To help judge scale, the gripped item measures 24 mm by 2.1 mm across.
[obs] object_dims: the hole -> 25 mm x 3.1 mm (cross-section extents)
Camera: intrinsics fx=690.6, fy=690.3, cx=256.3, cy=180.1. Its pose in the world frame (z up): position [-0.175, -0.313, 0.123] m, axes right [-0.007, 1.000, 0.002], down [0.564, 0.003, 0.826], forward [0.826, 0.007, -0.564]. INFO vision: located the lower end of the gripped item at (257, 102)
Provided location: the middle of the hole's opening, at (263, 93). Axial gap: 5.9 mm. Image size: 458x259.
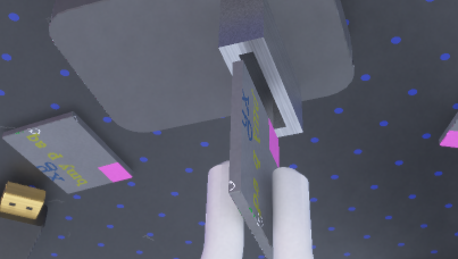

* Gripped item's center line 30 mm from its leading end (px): (257, 222)
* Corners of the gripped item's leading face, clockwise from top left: (232, 61), (243, 59), (278, 138), (269, 140)
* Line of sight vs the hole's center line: 48 deg
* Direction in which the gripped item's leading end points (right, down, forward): [0.00, -0.78, 0.62]
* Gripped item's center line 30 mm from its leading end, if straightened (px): (257, 229)
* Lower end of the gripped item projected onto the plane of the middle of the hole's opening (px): (256, 81)

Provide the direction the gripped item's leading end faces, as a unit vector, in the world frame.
[0.07, 0.00, -1.00]

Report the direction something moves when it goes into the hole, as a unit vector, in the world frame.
[0.00, 0.00, -1.00]

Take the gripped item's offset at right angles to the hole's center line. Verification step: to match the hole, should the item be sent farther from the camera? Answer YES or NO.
YES

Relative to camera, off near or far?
Near

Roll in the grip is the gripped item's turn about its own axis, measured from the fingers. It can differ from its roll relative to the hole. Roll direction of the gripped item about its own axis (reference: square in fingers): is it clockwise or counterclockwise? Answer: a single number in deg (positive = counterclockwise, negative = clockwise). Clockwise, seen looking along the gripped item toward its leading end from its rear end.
29

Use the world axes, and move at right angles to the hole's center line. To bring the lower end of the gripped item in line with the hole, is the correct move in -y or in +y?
+y

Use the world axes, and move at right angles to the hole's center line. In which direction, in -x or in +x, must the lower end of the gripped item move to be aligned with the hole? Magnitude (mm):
+x, 3.8 mm

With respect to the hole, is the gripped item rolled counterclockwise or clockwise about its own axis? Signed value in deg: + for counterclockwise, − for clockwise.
0

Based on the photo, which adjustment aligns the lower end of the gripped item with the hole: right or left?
Right

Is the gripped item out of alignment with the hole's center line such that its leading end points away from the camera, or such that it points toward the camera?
Away

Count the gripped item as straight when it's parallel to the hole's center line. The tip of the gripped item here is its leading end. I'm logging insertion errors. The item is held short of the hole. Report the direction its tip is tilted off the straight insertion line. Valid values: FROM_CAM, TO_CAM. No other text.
FROM_CAM
